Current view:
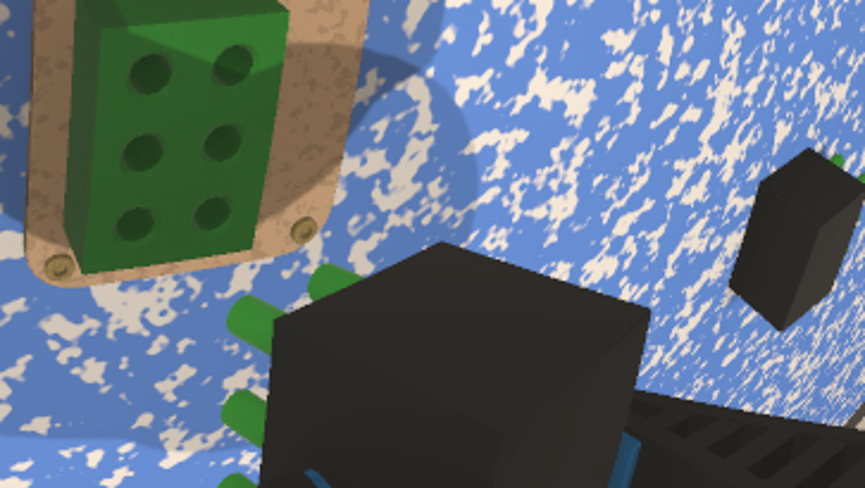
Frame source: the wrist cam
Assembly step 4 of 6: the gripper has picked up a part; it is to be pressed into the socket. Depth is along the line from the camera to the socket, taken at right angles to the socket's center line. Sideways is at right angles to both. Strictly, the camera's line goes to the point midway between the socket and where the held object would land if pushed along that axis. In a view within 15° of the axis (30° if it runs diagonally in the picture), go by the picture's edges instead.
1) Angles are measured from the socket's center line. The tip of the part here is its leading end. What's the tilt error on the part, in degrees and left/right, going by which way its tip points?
21° left
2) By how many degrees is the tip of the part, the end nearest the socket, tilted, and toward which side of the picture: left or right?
21° to the left
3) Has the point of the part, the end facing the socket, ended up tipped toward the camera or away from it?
Away from it
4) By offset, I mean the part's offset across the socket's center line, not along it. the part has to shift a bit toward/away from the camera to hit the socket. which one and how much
toward, 10.9 mm
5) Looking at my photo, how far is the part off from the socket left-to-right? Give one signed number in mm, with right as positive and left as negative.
-6.1 mm
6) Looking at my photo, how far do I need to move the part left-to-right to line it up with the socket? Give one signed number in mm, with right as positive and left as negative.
+6.1 mm
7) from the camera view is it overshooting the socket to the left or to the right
to the left
